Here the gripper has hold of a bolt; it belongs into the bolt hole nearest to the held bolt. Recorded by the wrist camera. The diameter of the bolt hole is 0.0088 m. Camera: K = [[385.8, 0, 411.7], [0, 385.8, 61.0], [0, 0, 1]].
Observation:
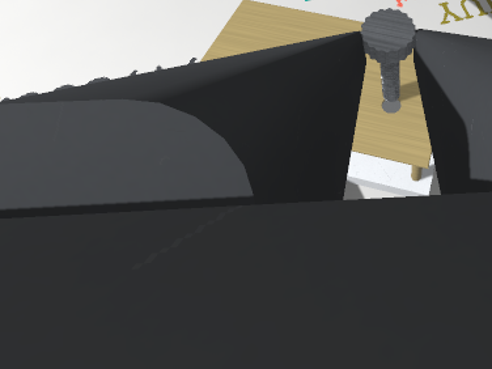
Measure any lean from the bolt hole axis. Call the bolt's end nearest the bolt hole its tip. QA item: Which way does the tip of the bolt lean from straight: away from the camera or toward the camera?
The tip leans 3° away from the camera.
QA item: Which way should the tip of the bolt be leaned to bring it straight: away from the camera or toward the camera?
The tip should be leaned 3° toward the camera.
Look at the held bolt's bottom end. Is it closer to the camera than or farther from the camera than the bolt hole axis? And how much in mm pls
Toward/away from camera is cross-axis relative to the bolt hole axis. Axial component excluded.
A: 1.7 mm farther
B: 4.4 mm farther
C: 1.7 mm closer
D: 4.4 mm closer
B
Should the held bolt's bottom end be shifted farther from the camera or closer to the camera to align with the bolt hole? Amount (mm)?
4.4 mm closer
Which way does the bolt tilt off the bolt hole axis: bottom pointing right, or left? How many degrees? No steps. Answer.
0°
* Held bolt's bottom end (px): (391, 94)
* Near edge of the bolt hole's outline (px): (391, 113)
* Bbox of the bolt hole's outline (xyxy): [381, 96, 401, 113]
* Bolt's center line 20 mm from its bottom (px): (390, 71)
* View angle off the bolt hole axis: 30°
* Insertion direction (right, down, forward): [-0.02, 0.59, 0.81]
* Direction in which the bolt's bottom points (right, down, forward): [-0.02, 0.54, 0.84]
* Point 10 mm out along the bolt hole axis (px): (390, 93)
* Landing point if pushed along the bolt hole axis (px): (391, 96)
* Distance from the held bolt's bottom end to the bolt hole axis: 4.4 mm
